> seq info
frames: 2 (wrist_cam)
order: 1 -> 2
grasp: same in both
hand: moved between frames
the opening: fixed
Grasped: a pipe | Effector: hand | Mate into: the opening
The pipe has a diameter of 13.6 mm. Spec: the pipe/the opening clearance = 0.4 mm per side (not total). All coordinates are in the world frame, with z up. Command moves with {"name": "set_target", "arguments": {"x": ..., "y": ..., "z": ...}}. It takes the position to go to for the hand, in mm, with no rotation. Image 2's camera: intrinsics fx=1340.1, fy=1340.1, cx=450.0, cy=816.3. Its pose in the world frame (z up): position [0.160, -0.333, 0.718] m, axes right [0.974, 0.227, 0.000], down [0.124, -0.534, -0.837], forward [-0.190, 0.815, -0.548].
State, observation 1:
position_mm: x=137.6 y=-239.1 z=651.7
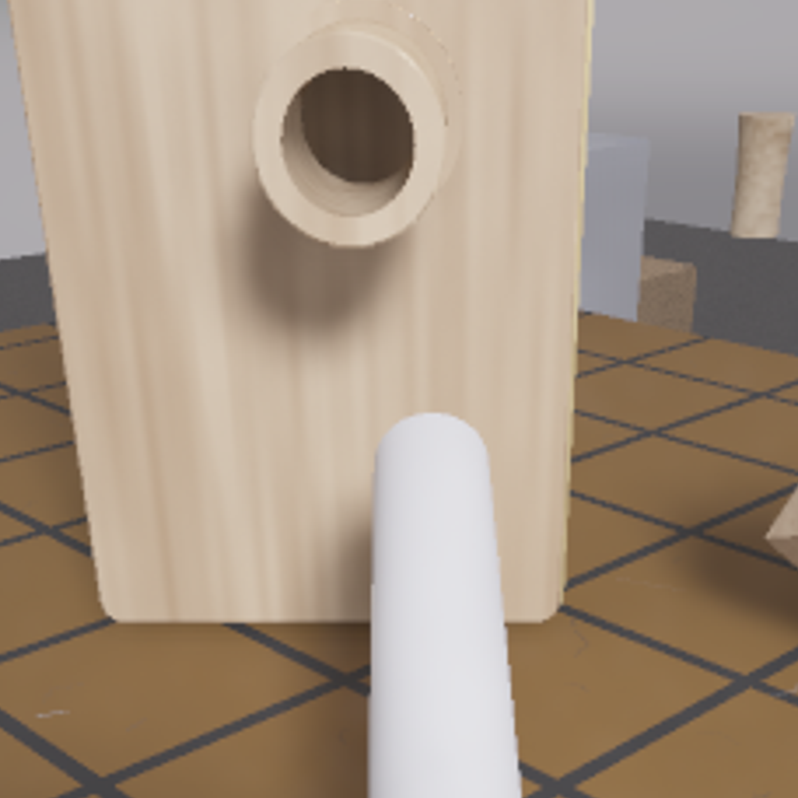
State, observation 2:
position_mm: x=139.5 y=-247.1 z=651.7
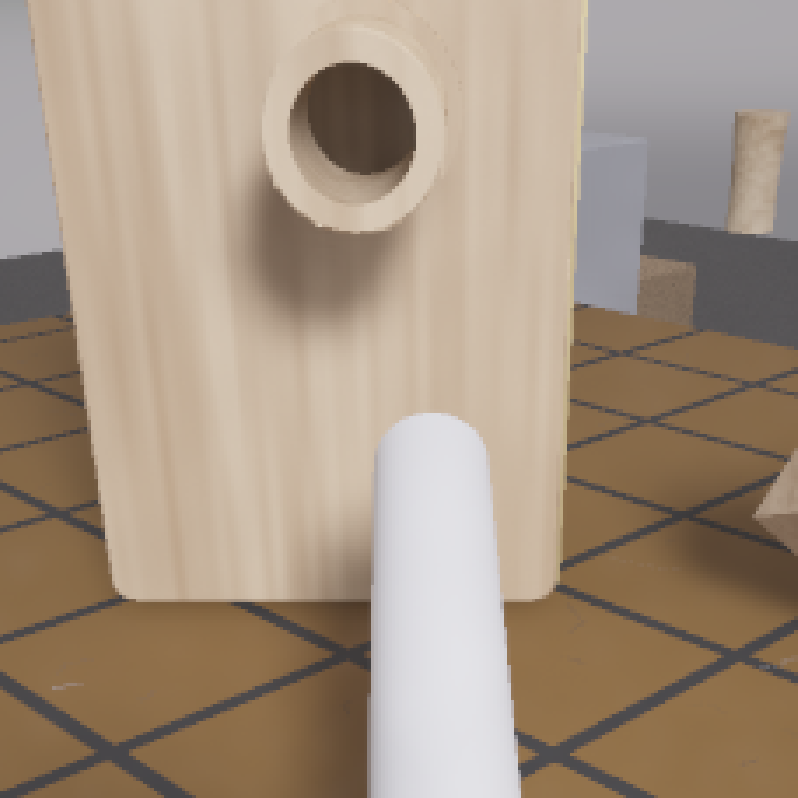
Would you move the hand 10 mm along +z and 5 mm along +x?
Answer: {"name": "set_target", "arguments": {"x": 144.5, "y": -247.1, "z": 661.7}}
